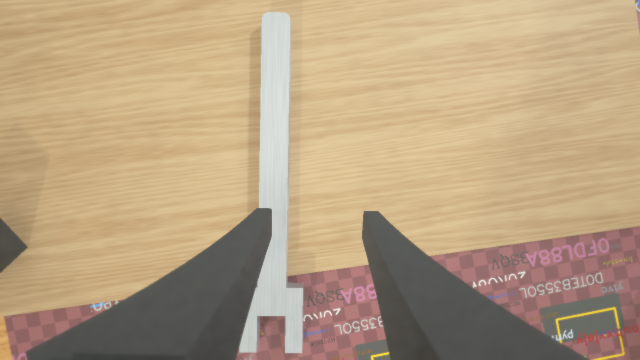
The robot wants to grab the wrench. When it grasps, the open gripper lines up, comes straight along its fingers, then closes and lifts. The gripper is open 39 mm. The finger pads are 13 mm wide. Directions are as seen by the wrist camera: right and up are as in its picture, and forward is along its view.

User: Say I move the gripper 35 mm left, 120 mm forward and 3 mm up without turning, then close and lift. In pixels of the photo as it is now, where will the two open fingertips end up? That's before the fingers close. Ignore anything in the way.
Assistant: (250, 198) and (299, 199)

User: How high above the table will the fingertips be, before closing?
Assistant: 11 mm

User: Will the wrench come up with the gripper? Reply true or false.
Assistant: true
